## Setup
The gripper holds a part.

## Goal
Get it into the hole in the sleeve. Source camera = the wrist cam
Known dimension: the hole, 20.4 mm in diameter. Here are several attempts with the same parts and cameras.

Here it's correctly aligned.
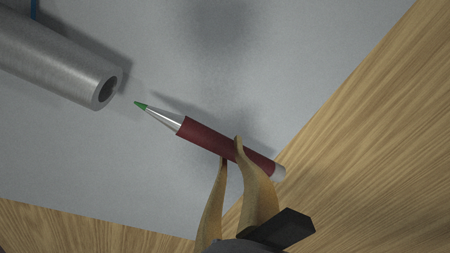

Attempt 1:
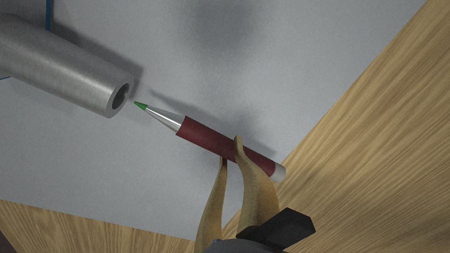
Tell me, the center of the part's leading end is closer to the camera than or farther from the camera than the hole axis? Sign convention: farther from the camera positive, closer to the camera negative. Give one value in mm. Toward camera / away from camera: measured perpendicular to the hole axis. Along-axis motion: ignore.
0.6

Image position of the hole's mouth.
[121, 96]

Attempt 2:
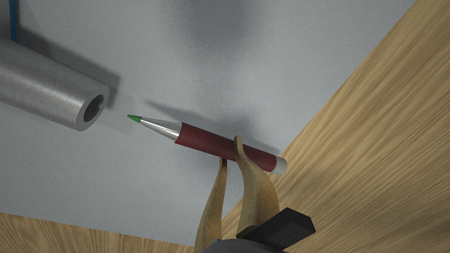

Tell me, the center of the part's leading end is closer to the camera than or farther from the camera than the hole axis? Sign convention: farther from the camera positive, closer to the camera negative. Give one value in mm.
-3.8

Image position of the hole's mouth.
[94, 108]

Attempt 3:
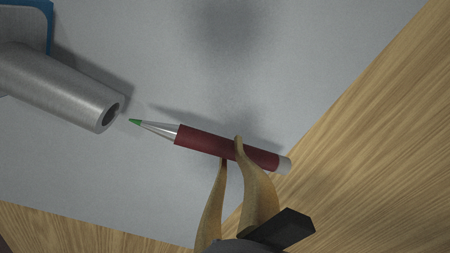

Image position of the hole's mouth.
[111, 114]

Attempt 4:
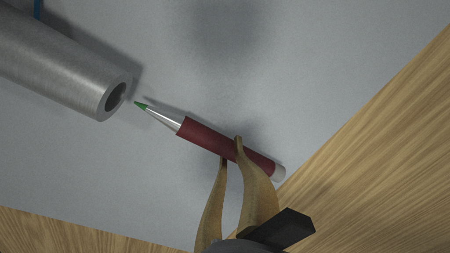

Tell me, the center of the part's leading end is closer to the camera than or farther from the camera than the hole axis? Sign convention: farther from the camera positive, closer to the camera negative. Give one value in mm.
17.7

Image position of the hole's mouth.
[116, 97]

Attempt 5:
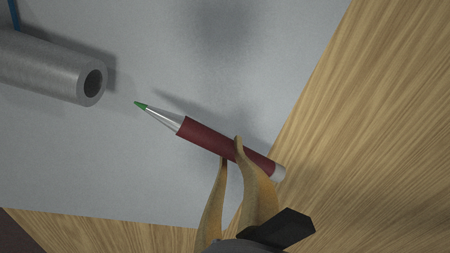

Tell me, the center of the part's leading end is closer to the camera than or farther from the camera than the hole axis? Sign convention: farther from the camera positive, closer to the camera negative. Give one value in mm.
-4.5

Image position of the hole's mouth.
[93, 83]

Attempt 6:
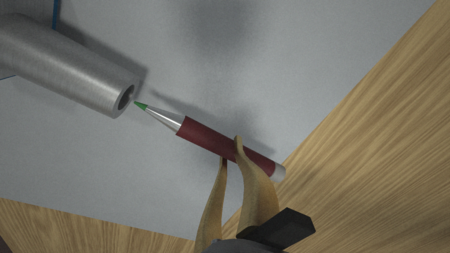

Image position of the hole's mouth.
[126, 97]

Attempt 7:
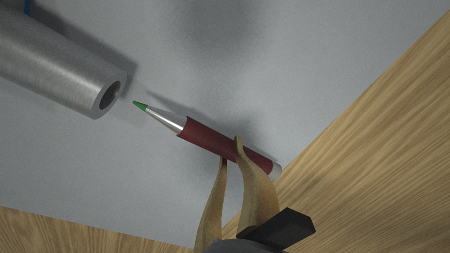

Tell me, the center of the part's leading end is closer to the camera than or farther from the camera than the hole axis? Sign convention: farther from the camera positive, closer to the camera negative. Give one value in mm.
4.1

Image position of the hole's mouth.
[110, 95]
